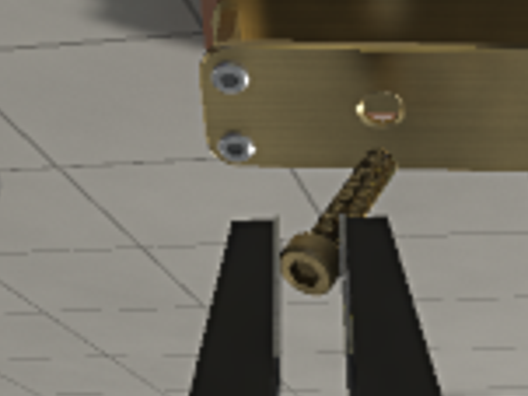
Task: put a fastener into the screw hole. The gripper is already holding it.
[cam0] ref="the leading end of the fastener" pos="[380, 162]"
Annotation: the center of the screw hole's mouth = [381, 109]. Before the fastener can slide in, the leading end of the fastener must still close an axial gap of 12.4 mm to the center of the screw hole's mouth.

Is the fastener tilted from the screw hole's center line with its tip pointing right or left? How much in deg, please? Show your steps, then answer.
Tip at [380, 162]
20 mm back along its center line: [330, 236]
If it were straight, that would be at [377, 243]
The difference has a component of 47.7 px left
At about 6.59 px/mm, that's 47.7 / 6.59 = 7.2 mm
Its back end leans asin(7.2 / 20) = 21° that way, so its tip points right
Answer: 21 degrees right

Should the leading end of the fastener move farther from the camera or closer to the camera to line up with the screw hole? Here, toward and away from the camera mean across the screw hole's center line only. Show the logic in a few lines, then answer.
Tip at [380, 162], screw hole at [381, 109]
Gap along the axis ≈ 12.4 mm
Pushed straight in, it lands at [382, 118]
Its miss has a component of 8.6 px farther from the camera
Scale that way ≈ 4.82 px/mm
Offset = 8.6 / 4.82 = 1.8 mm
Answer: closer
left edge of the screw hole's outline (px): [362, 109]
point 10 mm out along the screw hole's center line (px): [380, 145]
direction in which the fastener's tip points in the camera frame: [0.40, -0.59, 0.70]
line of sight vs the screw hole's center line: 35 degrees
